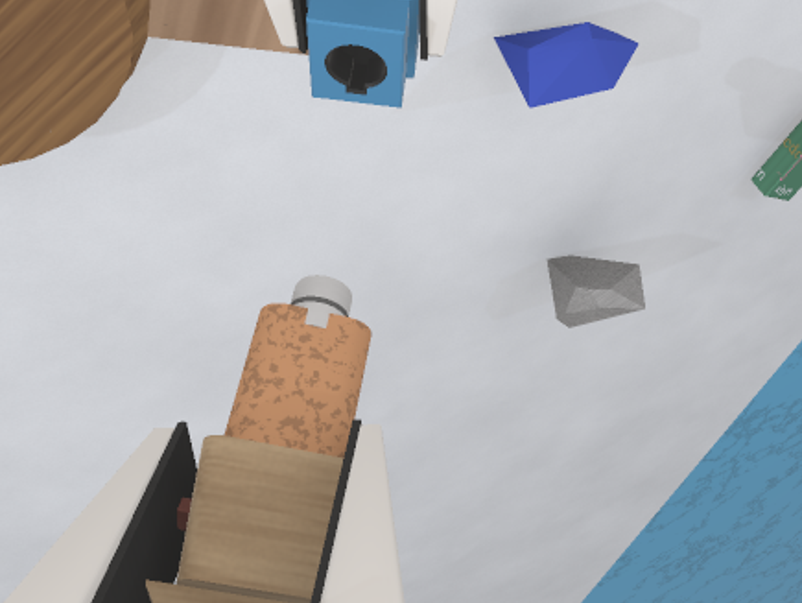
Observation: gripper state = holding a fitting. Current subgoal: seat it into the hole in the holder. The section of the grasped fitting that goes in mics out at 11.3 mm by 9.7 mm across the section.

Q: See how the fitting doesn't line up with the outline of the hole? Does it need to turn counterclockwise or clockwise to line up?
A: counterclockwise
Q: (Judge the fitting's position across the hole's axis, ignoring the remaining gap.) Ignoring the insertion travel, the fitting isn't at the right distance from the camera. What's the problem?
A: It's too far from the camera.
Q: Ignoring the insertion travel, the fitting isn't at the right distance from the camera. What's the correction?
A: Bring it closer to the camera.
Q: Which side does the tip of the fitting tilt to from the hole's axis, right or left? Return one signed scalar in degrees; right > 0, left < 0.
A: +3
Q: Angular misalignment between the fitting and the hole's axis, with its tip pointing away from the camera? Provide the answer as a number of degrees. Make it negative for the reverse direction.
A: +5
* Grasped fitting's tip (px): [324, 291]
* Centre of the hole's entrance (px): [356, 67]
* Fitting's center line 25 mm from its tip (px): [291, 424]
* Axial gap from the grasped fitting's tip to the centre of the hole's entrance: 0.038 m
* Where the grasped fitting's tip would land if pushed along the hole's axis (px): [354, 117]
